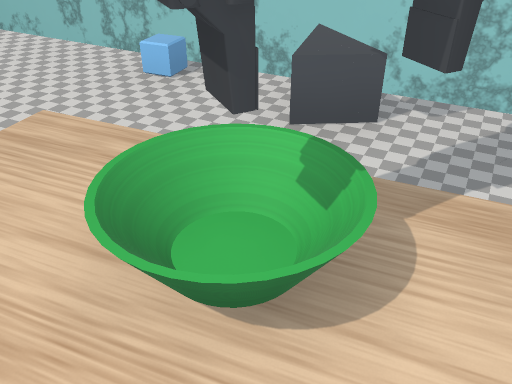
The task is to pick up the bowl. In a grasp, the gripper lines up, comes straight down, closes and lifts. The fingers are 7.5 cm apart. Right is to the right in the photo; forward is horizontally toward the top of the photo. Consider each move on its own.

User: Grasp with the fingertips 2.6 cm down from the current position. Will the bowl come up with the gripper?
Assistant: No.

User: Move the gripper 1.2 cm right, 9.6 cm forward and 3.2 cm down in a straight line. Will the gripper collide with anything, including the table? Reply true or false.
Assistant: true
